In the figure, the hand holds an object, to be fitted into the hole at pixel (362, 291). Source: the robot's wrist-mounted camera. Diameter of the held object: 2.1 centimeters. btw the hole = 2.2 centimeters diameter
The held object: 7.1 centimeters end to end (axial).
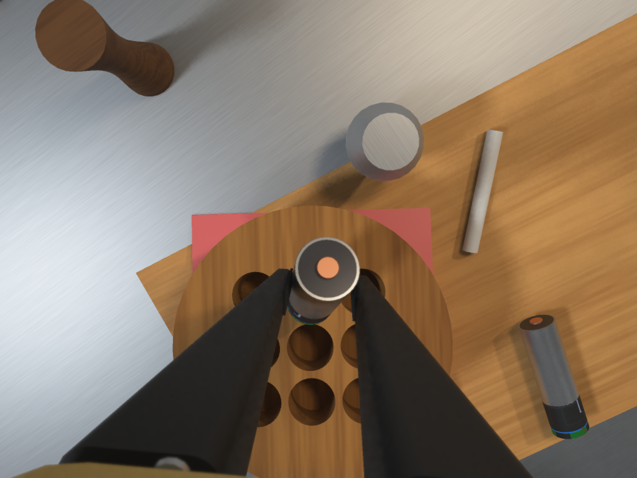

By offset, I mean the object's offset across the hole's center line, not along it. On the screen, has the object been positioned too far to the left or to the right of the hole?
It has been positioned too far to the left.

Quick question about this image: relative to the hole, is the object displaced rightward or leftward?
It's displaced leftward.

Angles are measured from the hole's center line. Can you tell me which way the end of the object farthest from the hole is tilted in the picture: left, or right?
Right

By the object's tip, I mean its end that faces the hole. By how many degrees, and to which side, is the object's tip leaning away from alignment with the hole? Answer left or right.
6 degrees, left

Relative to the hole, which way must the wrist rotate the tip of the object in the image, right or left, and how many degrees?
Right, 6 degrees

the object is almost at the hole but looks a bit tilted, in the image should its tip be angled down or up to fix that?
its tip should be angled up.

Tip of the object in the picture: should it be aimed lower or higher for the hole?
higher

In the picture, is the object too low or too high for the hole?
It's too low in the picture.

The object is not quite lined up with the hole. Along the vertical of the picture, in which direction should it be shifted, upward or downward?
Upward

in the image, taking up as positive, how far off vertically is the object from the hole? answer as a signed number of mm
-3 mm
